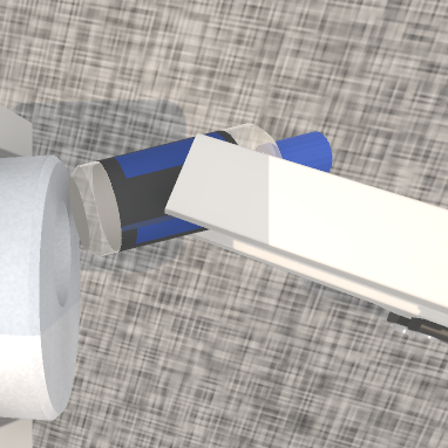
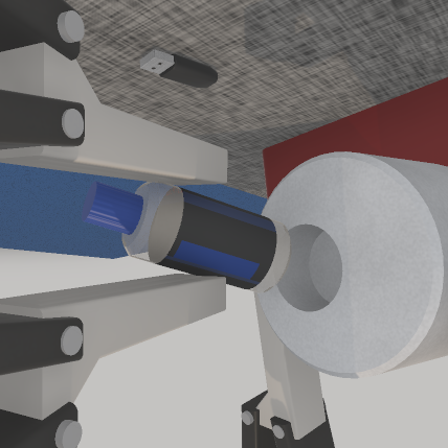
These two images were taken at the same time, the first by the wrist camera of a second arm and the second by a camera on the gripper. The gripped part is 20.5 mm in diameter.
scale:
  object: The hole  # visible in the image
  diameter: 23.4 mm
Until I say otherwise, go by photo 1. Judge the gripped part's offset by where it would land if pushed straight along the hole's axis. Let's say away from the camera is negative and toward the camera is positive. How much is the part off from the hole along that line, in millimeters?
-2.7 mm
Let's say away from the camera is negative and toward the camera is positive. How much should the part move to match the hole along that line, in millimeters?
+2.7 mm
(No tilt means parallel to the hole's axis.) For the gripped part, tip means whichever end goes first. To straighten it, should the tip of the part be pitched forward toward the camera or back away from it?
The tip should be pitched back away from the camera.
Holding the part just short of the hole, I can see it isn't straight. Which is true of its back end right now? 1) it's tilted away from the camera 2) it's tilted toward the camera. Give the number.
1
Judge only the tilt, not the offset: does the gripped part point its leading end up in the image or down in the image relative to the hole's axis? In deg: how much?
13° down
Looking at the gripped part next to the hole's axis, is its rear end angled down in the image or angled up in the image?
up
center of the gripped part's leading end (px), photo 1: (78, 213)
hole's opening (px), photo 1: (62, 253)
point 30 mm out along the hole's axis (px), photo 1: (209, 251)
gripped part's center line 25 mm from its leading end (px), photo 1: (189, 186)
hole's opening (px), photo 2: (305, 267)
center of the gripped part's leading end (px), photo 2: (273, 258)
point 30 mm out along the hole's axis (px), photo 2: (221, 273)
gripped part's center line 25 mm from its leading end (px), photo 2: (193, 233)
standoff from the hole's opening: 3.2 mm
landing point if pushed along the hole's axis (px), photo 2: (280, 258)
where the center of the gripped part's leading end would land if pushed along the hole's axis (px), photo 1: (64, 214)
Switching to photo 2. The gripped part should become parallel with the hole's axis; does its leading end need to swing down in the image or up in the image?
up
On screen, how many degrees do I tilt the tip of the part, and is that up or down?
17°, up
